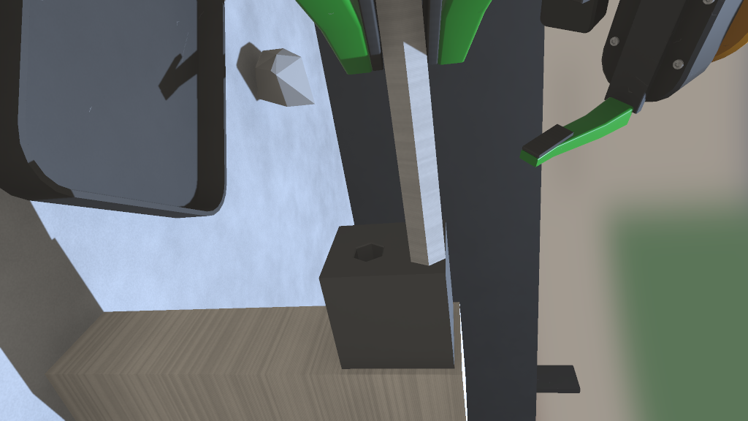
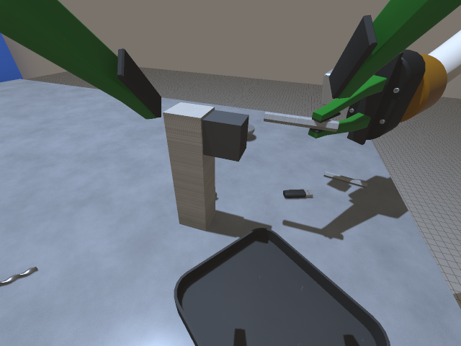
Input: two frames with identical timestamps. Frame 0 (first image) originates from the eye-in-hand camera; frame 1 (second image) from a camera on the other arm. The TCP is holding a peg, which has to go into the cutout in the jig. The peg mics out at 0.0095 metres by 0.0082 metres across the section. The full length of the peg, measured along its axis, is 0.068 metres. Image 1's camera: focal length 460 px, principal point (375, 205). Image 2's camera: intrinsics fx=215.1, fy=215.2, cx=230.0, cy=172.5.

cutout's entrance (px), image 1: (368, 251)
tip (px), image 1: (427, 254)
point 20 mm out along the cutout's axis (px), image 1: (358, 193)
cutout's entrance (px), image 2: (244, 142)
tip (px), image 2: (264, 116)
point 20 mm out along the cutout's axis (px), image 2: (264, 145)
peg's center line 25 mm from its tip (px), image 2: (290, 120)
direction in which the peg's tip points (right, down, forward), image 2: [-0.95, -0.20, 0.23]
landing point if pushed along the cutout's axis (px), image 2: (251, 114)
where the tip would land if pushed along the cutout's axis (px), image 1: (432, 298)

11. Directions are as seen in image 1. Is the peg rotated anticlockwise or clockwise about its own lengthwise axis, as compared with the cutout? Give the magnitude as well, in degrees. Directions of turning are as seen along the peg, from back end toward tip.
5.9 degrees anticlockwise

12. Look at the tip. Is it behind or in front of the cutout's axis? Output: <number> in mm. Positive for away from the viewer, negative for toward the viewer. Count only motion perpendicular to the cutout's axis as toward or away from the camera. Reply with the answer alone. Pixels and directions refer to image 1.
-26.2

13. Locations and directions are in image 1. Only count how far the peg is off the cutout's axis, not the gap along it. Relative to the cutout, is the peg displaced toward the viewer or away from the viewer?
Toward the viewer

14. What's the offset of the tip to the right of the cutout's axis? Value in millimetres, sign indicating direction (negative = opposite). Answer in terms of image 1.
15.6

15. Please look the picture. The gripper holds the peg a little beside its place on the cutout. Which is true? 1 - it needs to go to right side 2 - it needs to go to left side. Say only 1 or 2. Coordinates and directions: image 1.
2

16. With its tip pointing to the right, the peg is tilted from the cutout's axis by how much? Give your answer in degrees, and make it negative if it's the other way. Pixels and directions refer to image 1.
0.0

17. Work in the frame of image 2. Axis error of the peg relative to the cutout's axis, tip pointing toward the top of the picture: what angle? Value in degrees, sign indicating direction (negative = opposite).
0.0
